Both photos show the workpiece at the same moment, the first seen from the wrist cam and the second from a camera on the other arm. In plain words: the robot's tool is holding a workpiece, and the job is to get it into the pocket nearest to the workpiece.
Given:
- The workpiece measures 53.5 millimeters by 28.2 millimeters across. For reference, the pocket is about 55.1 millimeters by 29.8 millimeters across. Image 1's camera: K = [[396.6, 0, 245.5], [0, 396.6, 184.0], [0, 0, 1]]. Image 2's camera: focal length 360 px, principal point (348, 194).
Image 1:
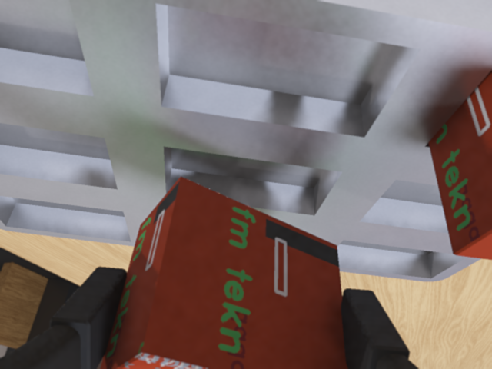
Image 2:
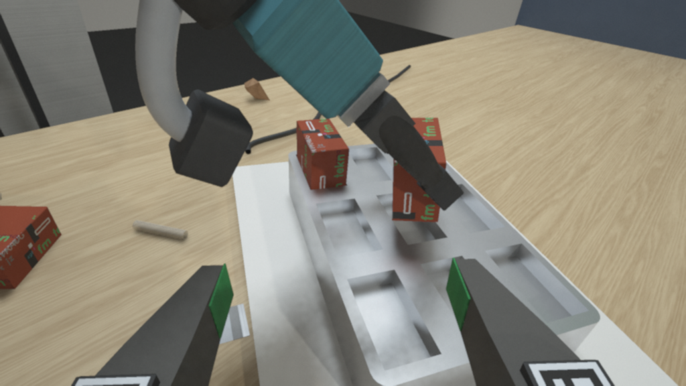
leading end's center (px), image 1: (239, 234)
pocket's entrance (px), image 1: (247, 184)
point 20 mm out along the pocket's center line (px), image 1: (243, 239)
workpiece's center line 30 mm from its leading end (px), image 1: (231, 332)
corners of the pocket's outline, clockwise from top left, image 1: (163, 146), (342, 172), (314, 215), (166, 195)
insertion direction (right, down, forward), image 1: [0.07, -0.84, 0.53]
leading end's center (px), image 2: (413, 194)
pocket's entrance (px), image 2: (409, 215)
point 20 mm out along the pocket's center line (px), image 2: (414, 192)
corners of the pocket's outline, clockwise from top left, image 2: (376, 195), (411, 190), (447, 237), (407, 244)
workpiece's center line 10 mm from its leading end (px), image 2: (414, 183)
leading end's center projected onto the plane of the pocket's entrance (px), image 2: (408, 216)
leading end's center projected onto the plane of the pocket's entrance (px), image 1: (244, 181)
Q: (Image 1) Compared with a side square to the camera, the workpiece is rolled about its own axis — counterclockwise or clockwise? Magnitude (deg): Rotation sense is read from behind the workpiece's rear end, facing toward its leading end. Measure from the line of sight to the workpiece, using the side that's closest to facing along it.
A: clockwise, 29.8°
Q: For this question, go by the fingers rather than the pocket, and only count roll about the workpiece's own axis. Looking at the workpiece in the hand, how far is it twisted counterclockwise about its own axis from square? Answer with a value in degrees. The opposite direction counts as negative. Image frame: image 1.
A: -29.6
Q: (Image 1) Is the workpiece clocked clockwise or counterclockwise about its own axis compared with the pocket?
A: clockwise
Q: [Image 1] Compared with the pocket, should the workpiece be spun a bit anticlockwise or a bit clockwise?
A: anticlockwise
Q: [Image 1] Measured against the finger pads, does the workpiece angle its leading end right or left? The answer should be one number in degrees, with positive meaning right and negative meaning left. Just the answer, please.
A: -0.2
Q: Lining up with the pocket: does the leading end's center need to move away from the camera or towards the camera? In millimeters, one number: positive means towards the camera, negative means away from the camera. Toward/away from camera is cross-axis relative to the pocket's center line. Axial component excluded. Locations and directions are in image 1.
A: -1.8
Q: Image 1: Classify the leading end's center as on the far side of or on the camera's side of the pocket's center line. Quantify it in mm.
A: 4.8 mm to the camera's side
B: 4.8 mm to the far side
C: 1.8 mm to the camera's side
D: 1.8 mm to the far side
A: C
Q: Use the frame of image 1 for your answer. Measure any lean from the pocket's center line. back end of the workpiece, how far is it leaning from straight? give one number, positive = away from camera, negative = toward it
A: -7.8°
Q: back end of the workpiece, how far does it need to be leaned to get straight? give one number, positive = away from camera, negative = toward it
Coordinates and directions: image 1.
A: +7.8°
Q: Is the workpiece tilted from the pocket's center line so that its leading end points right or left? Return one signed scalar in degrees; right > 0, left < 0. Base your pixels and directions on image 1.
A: -0.2
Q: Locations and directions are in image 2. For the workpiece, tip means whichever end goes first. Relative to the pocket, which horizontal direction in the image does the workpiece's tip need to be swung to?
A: Left
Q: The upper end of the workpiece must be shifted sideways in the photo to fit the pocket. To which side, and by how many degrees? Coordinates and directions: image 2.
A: Right, 6.1°
